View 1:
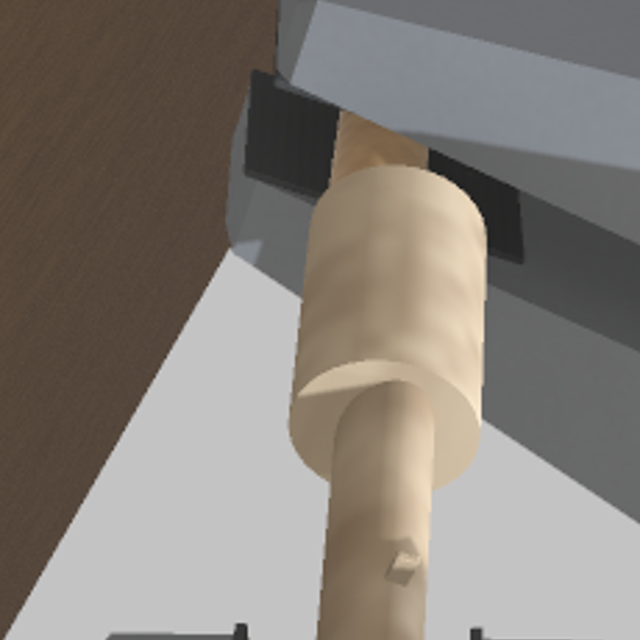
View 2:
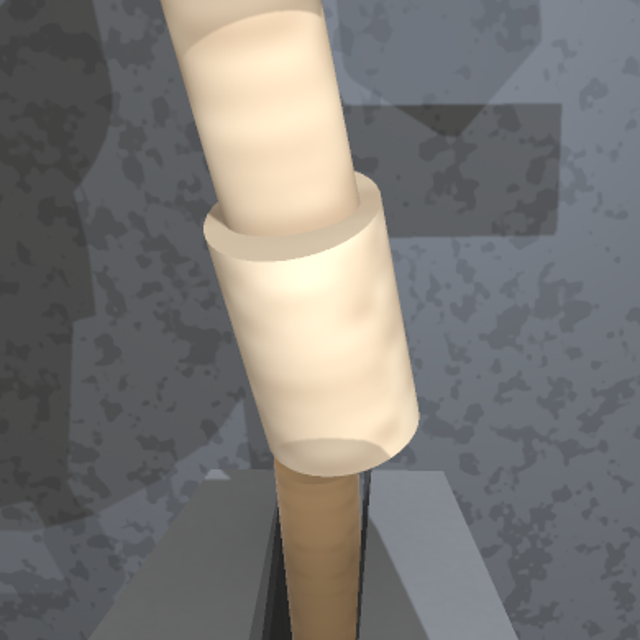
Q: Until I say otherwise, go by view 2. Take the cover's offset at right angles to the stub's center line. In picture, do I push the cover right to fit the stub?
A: No
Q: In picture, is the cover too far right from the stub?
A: Yes
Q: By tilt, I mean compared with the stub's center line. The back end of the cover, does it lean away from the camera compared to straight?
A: No
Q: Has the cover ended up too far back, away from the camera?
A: No
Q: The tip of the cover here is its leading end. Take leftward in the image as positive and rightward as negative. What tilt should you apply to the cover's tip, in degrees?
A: 8.4°
